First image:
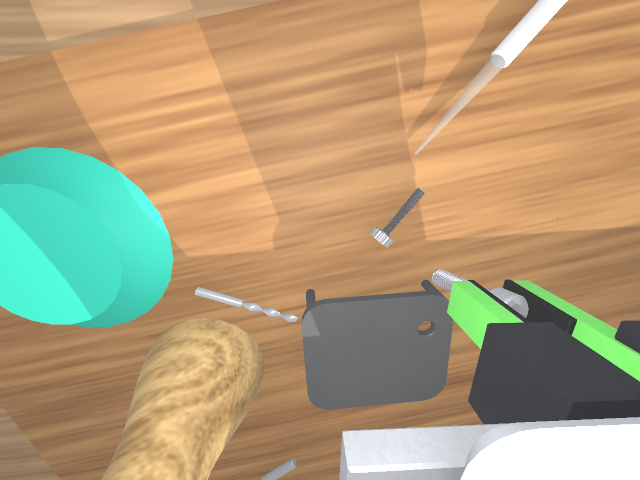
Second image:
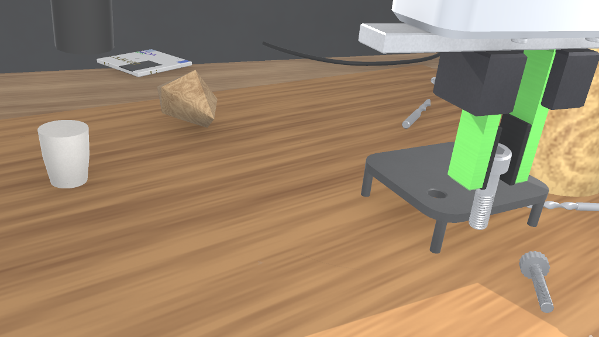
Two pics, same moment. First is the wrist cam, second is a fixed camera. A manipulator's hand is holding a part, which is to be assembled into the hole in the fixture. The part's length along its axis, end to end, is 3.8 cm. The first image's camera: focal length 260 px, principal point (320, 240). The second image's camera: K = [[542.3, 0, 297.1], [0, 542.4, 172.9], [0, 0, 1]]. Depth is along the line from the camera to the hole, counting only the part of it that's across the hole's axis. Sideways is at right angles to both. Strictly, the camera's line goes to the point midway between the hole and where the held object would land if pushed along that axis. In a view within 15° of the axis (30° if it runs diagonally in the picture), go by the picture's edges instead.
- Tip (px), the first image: (438, 276)
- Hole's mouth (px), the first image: (426, 328)
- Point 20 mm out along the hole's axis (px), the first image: (447, 357)
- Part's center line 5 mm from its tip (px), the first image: (446, 280)
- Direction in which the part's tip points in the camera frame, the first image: [-0.22, -0.18, 0.96]
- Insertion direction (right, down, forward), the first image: [-0.06, -0.31, 0.95]
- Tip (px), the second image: (477, 224)
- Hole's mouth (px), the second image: (437, 193)
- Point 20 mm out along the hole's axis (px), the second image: (445, 155)
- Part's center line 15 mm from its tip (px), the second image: (484, 196)
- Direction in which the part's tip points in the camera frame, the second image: [0.02, 0.80, 0.60]
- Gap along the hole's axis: 0.9 mm
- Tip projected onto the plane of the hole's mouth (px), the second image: (477, 225)
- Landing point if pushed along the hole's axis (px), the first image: (437, 275)
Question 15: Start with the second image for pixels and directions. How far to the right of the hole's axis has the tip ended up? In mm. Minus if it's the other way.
20.3
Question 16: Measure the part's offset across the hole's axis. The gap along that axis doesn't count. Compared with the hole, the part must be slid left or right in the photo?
Left
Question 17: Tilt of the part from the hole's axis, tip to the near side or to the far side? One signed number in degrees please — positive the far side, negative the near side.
12
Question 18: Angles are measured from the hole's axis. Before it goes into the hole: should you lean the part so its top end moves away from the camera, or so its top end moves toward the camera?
away
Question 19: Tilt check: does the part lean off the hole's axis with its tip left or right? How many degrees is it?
2 degrees right
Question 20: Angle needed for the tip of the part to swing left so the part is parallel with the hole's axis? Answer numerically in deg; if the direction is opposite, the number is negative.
2
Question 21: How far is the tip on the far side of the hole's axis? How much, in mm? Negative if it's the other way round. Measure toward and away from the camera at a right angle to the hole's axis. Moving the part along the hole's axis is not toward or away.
-21.9
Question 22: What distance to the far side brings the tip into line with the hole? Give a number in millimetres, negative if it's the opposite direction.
21.9
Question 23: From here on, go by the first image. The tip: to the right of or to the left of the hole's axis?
Right
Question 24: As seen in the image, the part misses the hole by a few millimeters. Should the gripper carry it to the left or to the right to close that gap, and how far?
To the left, 21.1 mm
